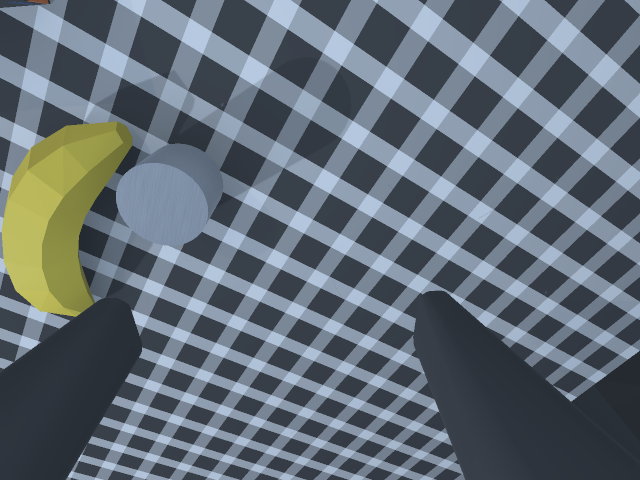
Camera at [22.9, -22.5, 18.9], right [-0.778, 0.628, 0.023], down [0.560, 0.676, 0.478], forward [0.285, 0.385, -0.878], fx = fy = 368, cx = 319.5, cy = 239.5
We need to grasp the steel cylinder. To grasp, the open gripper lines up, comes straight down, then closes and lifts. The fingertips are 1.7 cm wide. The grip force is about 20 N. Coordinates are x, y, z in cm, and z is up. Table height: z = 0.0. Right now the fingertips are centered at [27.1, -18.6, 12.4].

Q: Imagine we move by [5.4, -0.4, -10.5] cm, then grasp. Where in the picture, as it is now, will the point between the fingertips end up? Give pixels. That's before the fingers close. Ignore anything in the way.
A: [210, 232]

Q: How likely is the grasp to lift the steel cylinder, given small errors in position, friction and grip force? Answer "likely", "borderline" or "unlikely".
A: unlikely
